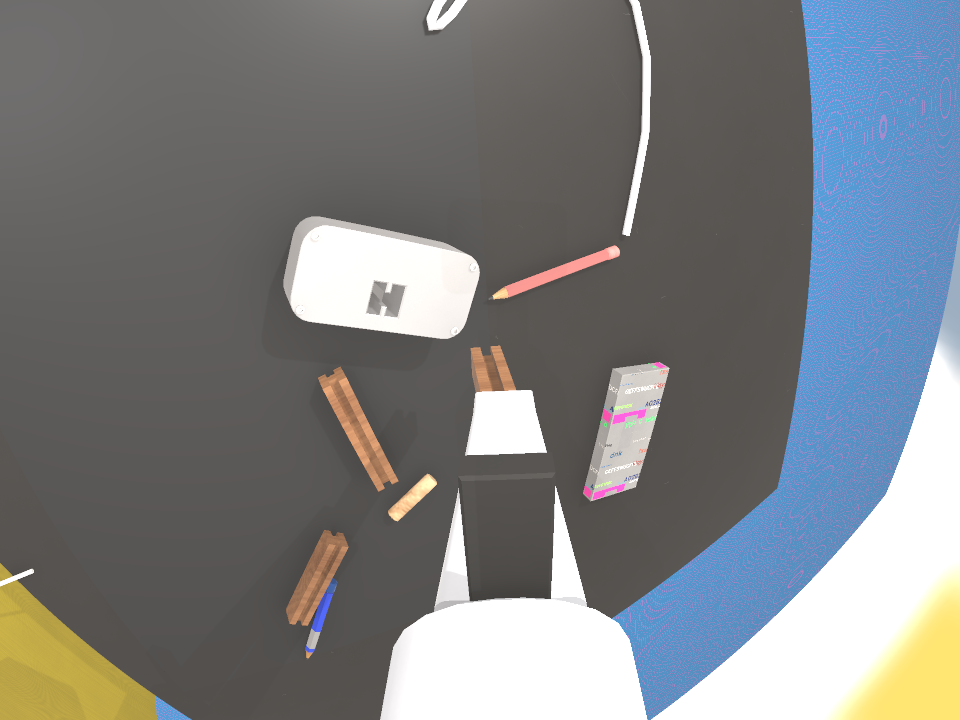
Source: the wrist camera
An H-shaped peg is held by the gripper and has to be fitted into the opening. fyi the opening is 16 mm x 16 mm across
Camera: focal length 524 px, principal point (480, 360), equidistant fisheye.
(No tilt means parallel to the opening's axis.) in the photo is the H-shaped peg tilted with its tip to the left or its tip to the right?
right
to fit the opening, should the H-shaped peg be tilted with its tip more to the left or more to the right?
left
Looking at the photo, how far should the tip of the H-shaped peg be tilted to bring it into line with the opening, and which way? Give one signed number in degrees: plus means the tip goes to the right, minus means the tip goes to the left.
-20.7°
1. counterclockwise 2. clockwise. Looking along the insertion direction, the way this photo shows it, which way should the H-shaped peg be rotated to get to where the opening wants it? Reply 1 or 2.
2
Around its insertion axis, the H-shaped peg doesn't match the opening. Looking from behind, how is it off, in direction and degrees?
Counter-clockwise by 20.3°
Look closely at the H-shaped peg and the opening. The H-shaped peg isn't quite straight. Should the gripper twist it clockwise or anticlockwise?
clockwise
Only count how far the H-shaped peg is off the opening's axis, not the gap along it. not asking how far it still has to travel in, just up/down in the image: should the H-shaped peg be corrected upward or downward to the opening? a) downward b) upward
b
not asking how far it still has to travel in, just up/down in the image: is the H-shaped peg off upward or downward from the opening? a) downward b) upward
a
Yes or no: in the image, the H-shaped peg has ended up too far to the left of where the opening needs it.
No
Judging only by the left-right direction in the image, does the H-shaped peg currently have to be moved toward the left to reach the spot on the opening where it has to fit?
Yes
